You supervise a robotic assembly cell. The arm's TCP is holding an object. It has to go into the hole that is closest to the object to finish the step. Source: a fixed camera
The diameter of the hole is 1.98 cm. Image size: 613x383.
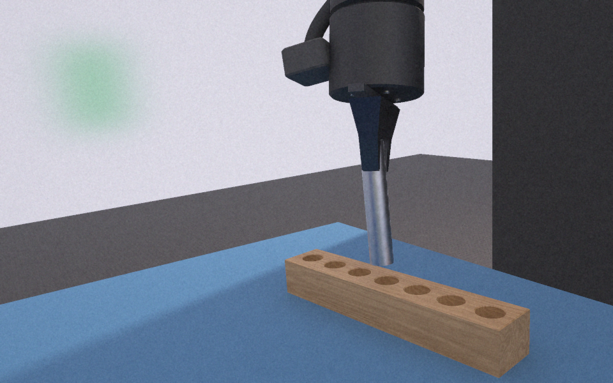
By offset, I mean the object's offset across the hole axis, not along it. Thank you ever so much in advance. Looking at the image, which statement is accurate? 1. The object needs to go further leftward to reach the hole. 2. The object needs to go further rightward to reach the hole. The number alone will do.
2
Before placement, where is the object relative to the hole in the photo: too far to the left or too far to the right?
It's too far to the left.
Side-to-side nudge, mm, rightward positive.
3.3 mm
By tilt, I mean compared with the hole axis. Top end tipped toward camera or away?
away
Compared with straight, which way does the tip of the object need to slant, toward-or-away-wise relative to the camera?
Away from the camera
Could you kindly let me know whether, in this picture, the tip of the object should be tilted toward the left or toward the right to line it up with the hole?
The tip should be tilted toward the left.
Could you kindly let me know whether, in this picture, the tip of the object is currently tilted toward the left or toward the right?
The tip is tilted toward the right.
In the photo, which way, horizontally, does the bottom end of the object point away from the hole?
Right
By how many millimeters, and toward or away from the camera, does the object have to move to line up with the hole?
4.1 mm away from the camera.
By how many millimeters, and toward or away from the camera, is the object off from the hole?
4.1 mm toward the camera.
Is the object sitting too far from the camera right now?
No
